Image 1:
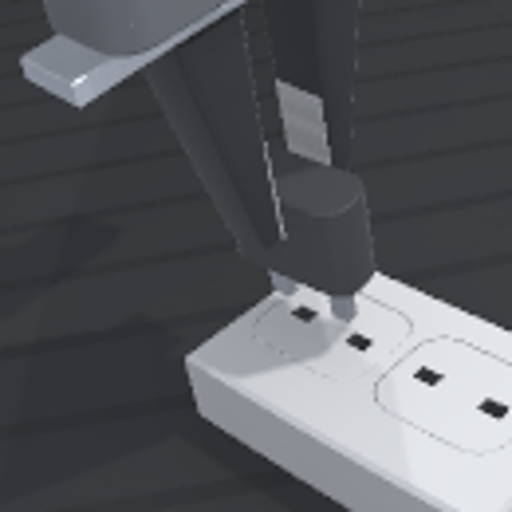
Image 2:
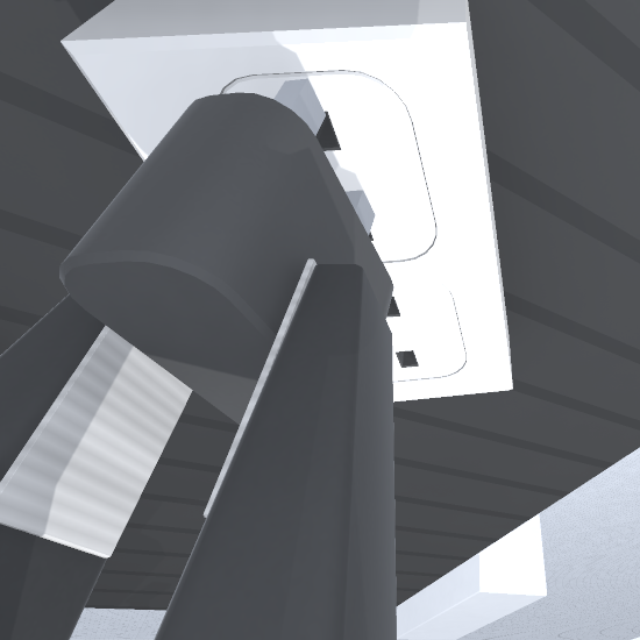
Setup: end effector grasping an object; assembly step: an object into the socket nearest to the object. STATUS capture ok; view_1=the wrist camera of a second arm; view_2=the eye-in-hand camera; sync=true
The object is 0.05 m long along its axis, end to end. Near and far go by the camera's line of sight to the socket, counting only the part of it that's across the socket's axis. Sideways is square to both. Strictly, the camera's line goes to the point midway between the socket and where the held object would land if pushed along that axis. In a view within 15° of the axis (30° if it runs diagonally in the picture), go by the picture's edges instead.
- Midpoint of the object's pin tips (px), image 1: [315, 303]
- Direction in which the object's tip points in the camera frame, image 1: [0.03, 0.77, 0.64]
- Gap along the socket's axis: 3.6 mm
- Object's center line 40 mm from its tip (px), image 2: [263, 319]
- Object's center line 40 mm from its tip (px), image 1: [294, 202]
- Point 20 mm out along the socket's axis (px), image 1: [323, 273]
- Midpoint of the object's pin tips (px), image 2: [336, 154]
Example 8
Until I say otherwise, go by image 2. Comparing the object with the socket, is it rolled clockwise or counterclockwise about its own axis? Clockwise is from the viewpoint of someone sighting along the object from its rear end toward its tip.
Counterclockwise
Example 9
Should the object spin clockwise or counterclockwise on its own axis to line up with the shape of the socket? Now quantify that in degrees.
Clockwise, 6°
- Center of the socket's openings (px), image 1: [331, 327]
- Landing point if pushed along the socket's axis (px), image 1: [316, 312]
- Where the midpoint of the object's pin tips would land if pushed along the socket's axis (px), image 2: [339, 144]
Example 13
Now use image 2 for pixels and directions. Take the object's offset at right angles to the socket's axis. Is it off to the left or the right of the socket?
left
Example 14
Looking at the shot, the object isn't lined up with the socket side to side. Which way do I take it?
Right
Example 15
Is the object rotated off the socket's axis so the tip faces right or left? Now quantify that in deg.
Right, 4°
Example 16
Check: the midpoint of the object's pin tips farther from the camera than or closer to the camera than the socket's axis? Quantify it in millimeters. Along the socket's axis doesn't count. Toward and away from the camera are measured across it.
Closer, 8.4 mm
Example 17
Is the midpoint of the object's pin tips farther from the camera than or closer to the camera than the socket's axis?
Closer
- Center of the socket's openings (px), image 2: [340, 183]
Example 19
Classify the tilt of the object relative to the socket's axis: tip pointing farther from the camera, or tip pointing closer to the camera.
Closer
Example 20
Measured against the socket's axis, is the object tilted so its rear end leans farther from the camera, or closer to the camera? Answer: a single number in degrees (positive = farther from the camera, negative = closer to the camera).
+7
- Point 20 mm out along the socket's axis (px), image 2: [323, 245]
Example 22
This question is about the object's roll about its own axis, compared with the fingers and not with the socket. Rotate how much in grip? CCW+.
-6°
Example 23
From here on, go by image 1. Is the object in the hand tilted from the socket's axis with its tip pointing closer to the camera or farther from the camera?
Farther
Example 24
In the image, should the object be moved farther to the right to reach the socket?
Yes
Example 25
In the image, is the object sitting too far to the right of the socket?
No
